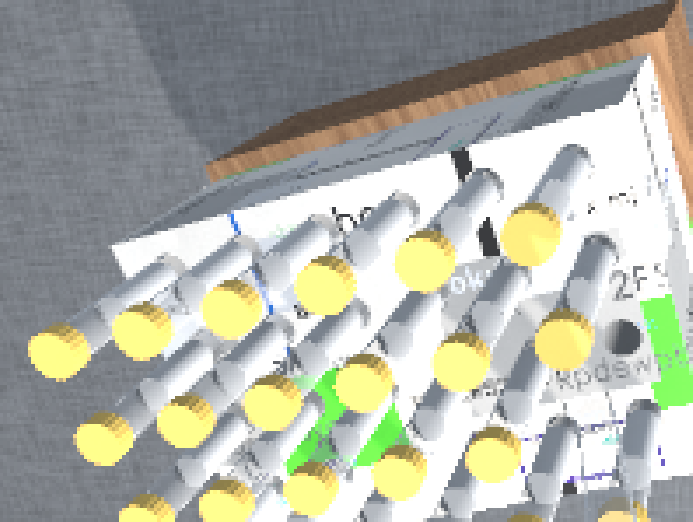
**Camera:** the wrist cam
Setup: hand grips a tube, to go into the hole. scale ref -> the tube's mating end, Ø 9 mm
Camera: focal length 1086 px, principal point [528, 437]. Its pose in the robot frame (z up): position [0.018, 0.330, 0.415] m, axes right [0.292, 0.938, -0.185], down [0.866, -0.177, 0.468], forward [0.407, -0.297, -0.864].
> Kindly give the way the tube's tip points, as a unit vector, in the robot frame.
[-0.07, -0.19, -0.98]
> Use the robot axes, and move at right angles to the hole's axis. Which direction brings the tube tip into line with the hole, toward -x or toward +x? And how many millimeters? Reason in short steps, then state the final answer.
Move to the right ≈ 1.0 mm, along [0.50, 0.87, 0.00]
Move further from the camera ≈ 0.1 mm, along [0.87, -0.50, 0.00]
x: 1.0 × 0.5 + 0.1 × 0.87 = 0.6 mm
=> 0.6 mm +x
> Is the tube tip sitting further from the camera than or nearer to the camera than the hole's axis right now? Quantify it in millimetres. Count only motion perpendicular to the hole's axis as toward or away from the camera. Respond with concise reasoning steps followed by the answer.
Tip at [595, 415], hole at [622, 337]
Gap along the axis ≈ 43.9 mm
Pushed straight in, it lands at [618, 336]
Its miss has a component of 0.5 px nearer to the camera
Scale that way ≈ 3.69 px/mm
Offset = 0.5 / 3.69 = 0.1 mm
=> 0.1 mm nearer
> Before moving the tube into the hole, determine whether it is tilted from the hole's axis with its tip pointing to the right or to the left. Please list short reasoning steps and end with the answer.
Tip at [595, 415]
30 mm back along its center line: [606, 488]
If it were straight, that would be at [574, 486]
The difference has a component of 31.3 px to the right
At about 5.24 px/mm, that's 31.3 / 5.24 = 6.0 mm
Its tail end leans asin(6.0 / 30) = 12° that way, so its tip points to the left
=> left
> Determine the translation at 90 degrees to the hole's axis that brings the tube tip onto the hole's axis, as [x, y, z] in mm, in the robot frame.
[0.6, 0.8, 0.0]
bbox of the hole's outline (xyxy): [602, 319, 642, 356]
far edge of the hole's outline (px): [617, 355]
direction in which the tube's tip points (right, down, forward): [-0.02, -0.48, 0.88]
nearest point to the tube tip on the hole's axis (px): [599, 417]
